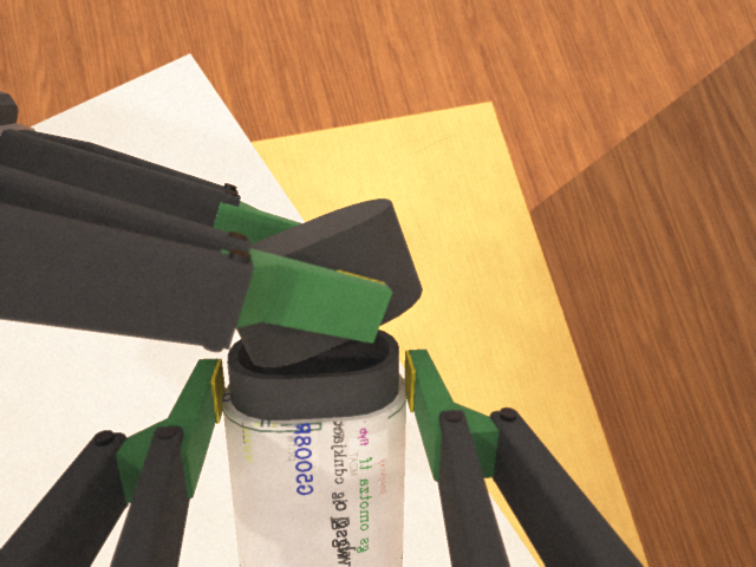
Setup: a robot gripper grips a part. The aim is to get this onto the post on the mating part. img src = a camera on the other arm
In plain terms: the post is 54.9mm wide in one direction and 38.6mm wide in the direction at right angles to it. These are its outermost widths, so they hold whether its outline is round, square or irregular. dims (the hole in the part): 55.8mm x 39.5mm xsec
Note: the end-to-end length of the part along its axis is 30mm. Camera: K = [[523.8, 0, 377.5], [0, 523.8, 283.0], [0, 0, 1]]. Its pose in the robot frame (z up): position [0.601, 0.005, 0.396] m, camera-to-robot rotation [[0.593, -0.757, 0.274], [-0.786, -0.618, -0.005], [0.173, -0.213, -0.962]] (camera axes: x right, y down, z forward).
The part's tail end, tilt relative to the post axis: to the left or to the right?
left
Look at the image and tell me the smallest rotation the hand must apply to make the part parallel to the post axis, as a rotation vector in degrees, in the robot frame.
[10, 4, -17]
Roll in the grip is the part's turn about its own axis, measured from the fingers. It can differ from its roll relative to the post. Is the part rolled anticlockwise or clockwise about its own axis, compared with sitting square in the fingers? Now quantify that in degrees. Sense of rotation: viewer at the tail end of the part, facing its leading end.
anticlockwise, 1.4 degrees
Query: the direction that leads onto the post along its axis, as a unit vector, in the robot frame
[-0.63, -0.59, -0.51]
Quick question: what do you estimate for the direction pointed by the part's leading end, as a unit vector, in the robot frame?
[-0.39, -0.82, -0.42]
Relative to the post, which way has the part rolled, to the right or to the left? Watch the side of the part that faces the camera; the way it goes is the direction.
right
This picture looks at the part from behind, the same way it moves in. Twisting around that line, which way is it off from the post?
Counterclockwise.
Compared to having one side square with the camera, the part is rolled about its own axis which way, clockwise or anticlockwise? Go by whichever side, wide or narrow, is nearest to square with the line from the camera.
anticlockwise
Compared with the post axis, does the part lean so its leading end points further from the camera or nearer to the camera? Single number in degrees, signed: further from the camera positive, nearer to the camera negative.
-2.3
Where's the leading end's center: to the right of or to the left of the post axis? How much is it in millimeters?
right, 7.3 mm
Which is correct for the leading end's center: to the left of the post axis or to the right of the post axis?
right
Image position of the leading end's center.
[336, 319]
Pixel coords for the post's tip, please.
[314, 348]
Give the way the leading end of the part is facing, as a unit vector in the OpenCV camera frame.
[0.34, 0.89, 0.30]
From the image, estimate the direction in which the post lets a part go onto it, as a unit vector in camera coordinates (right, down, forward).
[0.00, 0.95, 0.32]
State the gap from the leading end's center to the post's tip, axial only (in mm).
10.0 mm
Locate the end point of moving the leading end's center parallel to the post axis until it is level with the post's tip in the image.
[337, 348]
